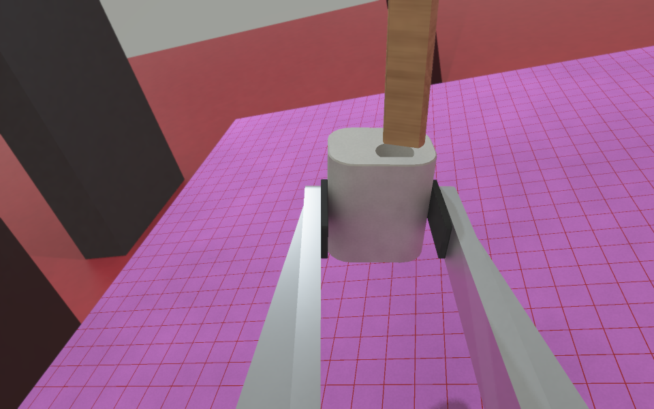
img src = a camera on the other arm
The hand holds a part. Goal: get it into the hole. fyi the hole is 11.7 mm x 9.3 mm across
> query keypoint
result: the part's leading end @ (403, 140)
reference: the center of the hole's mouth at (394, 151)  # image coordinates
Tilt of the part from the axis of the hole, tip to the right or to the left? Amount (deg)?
2 degrees right

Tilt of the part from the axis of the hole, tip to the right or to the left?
right

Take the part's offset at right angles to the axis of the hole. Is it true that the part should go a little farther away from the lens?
Yes

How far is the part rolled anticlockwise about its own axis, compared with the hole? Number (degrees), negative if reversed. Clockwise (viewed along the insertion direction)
-21

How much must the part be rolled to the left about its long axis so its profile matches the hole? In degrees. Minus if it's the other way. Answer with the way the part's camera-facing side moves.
-21

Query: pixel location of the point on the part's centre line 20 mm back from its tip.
(408, 67)

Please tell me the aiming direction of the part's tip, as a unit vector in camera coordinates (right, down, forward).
[0.03, 0.82, 0.57]

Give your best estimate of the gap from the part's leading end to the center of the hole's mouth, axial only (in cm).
0.95

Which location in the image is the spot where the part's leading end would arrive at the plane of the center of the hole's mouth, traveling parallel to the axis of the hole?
(400, 170)

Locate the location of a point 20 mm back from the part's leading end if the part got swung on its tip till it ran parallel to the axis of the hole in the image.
(412, 67)

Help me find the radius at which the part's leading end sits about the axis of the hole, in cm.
1.13
